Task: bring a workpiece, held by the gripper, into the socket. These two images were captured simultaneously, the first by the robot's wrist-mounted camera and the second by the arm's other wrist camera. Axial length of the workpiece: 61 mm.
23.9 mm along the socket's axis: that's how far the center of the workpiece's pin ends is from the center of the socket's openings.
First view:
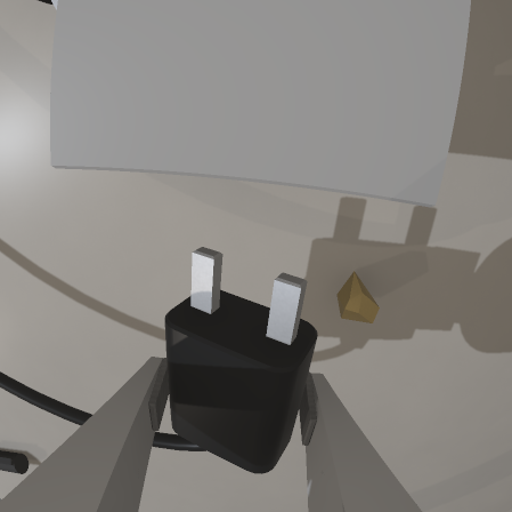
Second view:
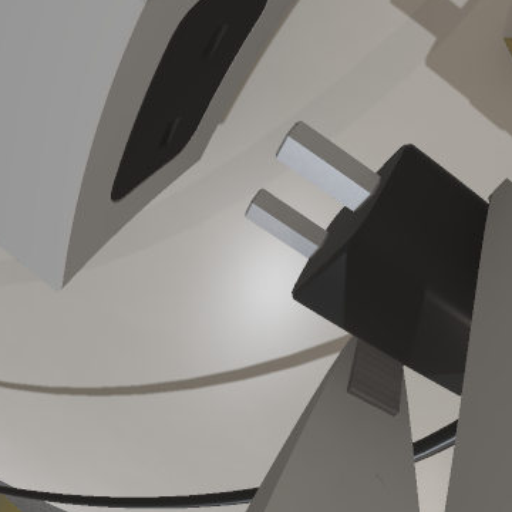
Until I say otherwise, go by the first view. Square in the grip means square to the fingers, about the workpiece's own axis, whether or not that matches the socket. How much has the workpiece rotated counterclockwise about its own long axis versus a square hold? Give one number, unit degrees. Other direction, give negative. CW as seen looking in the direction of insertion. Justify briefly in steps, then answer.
Across its tip, its midline runs from (197, 247) to (304, 282)
Square in the fingers, that would run from (186, 257) to (308, 270)
So it's rolled about 26° counterclockwise
Final answer: 26
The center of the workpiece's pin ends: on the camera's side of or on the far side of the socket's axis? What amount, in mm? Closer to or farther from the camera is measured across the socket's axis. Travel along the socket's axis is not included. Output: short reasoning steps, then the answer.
The first view: tip at (247, 264), socket at (259, 153)
The second view: tip at (266, 173), socket at (188, 90)
Let g be the gap along the axis, d the offset away from the first view's camera, and s the offset to the right in the first view
s ≈ 0.1 mm
In the first view it looks 25.1 mm out along the axis: 0.99 g - 0.15 d = 25.1
In the second view it looks 4.3 mm across the axis (down is positive): -0.45 d - 0.89 s = 4.3
Solving: g = 23.9 mm, d = -9.8 mm
Final answer: camera's side, 9.8 mm
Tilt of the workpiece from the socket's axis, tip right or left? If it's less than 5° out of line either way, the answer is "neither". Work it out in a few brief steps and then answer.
Tip at (247, 264)
50 mm back along its center line: (233, 410)
If it were straight, that would be at (233, 410)
The difference has a component of 0.0 px right
At about 3.26 px/mm, that's 0.0 / 3.26 = 0.0 mm
Its rear end leans asin(0.0 / 50) = 0° that way
Final answer: neither
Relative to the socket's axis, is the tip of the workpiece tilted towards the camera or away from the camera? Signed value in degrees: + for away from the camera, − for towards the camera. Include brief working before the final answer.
Tip at (247, 264)
50 mm back along its center line: (233, 410)
If it were straight, that would be at (233, 410)
The difference has a component of 0.0 px towards the camera
At about 2.4 px/mm, that's 0.0 / 2.4 = 0.0 mm
Its rear end leans asin(0.0 / 50) = 0° that way
Final answer: 0
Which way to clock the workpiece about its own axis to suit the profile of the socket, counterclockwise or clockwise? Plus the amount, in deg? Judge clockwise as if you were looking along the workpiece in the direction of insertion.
clockwise, 26°
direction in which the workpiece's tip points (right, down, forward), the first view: [0.12, -0.90, -0.43]
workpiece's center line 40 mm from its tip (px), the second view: (442, 292)
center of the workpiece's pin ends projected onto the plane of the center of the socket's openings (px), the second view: (163, 102)
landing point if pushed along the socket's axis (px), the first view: (258, 160)
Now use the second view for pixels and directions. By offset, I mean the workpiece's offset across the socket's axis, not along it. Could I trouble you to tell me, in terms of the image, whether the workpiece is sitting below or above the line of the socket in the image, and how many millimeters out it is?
Below, 4.5 mm
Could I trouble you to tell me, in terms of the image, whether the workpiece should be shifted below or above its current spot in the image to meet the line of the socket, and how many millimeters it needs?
Above, 4.5 mm
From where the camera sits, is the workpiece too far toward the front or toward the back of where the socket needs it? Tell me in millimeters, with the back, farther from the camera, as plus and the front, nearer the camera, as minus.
-8.6 mm
